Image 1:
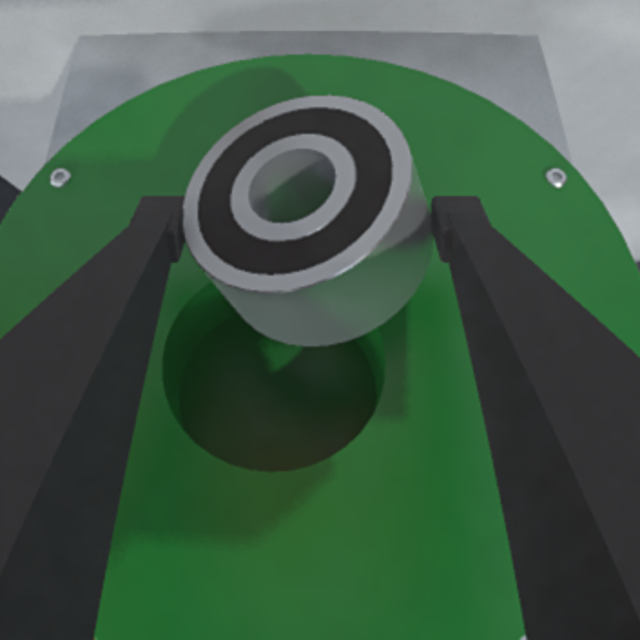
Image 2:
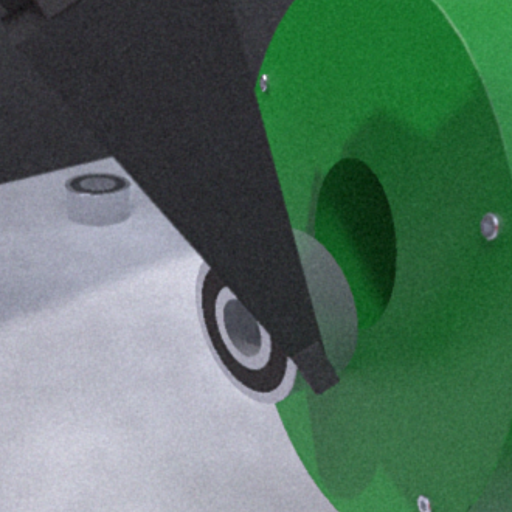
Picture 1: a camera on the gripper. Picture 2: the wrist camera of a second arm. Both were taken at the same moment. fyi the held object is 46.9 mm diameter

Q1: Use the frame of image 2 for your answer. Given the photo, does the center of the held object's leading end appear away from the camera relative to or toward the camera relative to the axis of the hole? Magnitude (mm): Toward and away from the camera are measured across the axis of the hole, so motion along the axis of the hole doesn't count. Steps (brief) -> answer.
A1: Image 2: leading end at [301, 303], hole at [351, 244]
Image 1: leading end at [326, 247], hole at [273, 362]
Let g be the gap along the axis, d the offset away from image 2's camera, and s the offset downward in image 2
s ≈ 15.2 mm
In image 2 it looks 16.3 mm out along the axis: 0.89 g + 0.46 d - 0.02 s = 16.3
In image 1 it looks 14.6 mm across the axis (right is positive): 0.94 d - 0.35 s = 14.6
Solving: g = 7.7 mm, d = 21.2 mm
Answer: Away, 21.2 mm
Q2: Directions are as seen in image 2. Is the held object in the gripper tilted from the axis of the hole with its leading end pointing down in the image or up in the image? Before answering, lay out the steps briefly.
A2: Leading end at [301, 303]
20 mm back along its center line: [249, 324]
If it were straight, that would be at [238, 310]
The difference has a component of 14.6 px down in the image
At about 3.43 px/mm, that's 14.6 / 3.43 = 4.3 mm
Its rear end leans asin(4.3 / 20) = 12° that way, so its leading end points up in the image
Answer: Up
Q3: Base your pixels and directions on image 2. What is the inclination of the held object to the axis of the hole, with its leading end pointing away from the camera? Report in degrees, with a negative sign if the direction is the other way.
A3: 14
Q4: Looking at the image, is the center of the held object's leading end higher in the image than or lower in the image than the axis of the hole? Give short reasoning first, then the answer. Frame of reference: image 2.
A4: Leading end at [301, 303], hole at [351, 244]
Gap along the axis ≈ 7.6 mm
Pushed straight in, it lands at [324, 300]
Its miss has a component of 52.3 px down in the image
Scale that way ≈ 3.45 px/mm
Offset = 52.3 / 3.45 = 15.2 mm
Answer: Lower
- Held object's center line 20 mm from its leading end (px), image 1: [296, 193]
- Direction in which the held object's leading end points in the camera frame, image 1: [0.31, 0.59, 0.74]
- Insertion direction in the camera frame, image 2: [0.95, -0.12, 0.28]
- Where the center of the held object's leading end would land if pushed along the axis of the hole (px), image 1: [325, 263]
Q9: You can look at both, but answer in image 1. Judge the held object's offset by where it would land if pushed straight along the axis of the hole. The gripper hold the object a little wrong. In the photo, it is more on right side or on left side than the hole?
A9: Right side
